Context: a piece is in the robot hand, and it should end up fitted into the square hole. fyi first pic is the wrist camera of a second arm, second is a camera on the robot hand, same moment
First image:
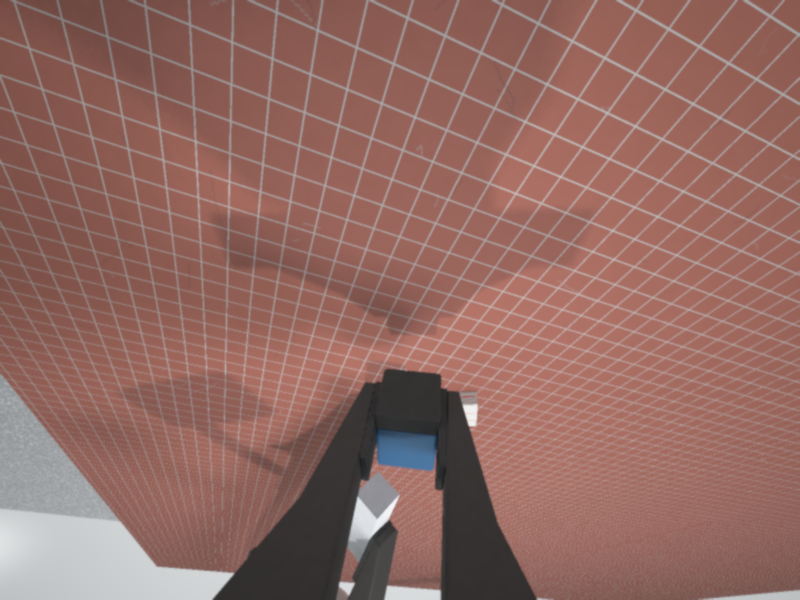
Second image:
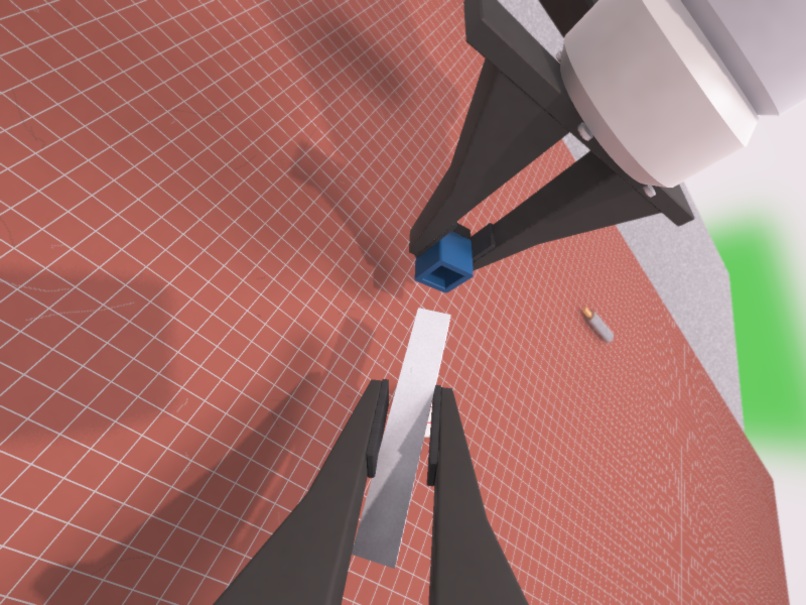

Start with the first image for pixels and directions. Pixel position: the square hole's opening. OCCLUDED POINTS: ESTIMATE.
x=408, y=442
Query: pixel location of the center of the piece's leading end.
x=377, y=494
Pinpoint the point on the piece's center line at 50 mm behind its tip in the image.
x=366, y=528
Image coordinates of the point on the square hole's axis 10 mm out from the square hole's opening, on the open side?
x=407, y=457
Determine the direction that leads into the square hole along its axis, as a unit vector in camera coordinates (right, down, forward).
[0.01, -0.82, -0.57]
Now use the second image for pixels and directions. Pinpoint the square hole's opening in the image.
x=443, y=278
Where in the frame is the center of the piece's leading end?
x=433, y=318
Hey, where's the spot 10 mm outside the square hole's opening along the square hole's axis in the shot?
x=443, y=296
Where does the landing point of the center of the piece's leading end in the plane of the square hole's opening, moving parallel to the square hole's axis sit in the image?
x=434, y=262
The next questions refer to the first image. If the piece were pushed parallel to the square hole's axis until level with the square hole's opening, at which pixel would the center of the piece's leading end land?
x=375, y=455
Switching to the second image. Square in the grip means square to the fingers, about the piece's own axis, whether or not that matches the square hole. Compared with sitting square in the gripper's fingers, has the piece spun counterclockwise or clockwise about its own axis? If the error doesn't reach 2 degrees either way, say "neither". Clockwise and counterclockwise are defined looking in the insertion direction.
neither
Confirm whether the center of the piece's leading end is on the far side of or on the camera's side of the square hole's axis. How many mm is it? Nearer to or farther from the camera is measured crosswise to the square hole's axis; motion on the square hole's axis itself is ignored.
camera's side, 12.1 mm
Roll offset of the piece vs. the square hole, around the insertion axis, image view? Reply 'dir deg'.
ccw 36
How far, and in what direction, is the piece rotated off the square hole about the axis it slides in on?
36 degrees counterclockwise
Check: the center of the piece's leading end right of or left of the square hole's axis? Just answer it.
left
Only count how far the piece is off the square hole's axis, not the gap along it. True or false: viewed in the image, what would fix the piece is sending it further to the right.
True
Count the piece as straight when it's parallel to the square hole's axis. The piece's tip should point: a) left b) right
a
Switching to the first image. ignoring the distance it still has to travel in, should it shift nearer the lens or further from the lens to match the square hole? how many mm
further from the lens, 5.2 mm
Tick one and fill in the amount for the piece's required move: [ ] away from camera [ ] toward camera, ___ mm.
Away from camera, 5.2 mm
